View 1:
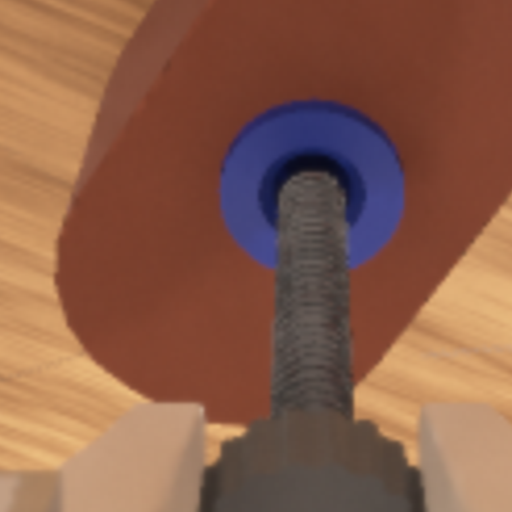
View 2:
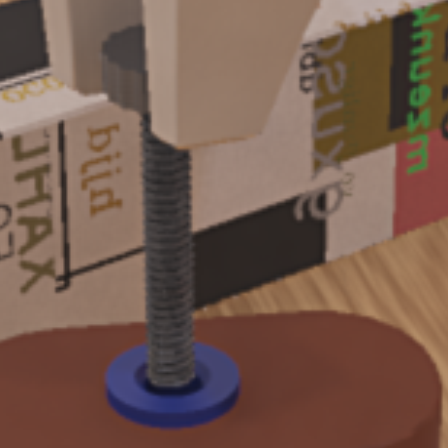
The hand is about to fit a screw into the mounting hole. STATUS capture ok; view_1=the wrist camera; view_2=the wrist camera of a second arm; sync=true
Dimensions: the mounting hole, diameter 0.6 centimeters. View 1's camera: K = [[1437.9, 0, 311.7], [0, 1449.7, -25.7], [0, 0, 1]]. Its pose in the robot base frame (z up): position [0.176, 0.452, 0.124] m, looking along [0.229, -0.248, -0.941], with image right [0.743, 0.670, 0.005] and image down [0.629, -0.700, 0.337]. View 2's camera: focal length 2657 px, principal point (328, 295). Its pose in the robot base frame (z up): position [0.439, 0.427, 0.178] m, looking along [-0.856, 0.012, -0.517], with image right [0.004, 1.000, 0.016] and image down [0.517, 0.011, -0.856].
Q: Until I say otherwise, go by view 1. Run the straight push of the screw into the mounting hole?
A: Yes. It's lined up and straight, so guide it straight in.
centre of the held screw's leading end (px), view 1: (312, 199)
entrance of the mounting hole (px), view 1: (312, 195)
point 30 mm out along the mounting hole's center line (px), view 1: (314, 465)
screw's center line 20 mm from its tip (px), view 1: (312, 361)
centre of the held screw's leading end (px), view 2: (170, 375)
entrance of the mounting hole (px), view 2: (172, 376)
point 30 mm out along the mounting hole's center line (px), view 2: (168, 113)
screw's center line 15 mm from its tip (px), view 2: (168, 247)
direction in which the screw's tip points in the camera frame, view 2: [-0.01, 0.86, 0.51]
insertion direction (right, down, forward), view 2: [-0.02, 0.86, 0.52]
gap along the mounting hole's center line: 0.2 mm
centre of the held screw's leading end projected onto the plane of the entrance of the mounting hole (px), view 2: (170, 376)
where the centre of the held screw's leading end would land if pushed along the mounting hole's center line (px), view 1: (312, 198)
